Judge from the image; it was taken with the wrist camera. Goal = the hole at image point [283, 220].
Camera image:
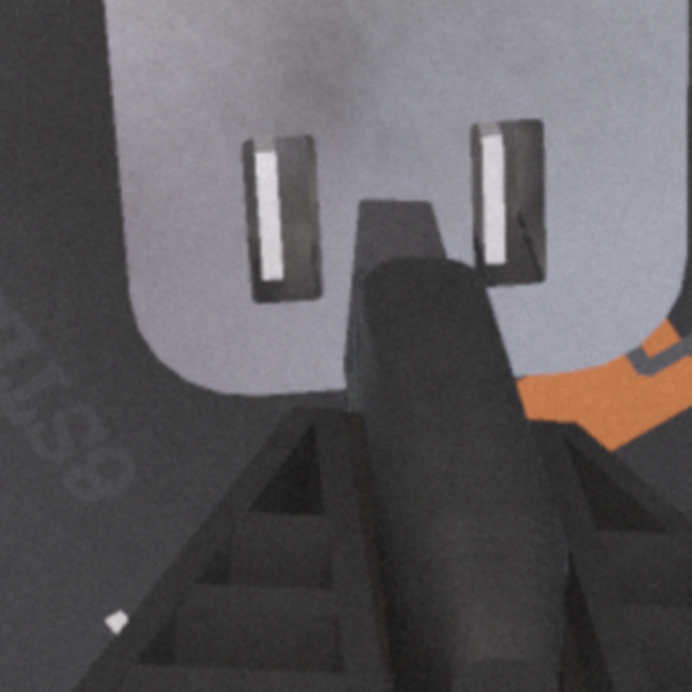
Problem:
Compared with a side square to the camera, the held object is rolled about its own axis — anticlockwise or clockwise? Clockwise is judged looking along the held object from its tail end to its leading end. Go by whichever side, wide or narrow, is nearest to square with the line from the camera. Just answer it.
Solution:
Clockwise

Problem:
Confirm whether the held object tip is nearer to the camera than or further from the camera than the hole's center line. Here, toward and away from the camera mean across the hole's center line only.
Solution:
Nearer

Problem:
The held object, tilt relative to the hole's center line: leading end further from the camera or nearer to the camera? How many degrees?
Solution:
Nearer, 1.3°

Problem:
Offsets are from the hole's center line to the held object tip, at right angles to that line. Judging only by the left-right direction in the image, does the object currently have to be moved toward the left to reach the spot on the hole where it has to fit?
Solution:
Yes

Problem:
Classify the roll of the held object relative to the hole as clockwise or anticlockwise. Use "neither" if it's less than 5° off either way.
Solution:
Clockwise

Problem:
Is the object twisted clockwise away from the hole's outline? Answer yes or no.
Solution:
Yes
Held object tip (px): (386, 285)
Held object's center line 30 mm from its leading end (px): (456, 595)
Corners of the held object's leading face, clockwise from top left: (358, 196), (432, 199), (413, 372), (342, 369)
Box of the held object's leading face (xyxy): [342, 196, 432, 372]
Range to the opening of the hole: 14.6 cm
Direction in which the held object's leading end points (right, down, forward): [-0.03, -0.34, 0.94]
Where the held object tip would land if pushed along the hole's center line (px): (362, 181)
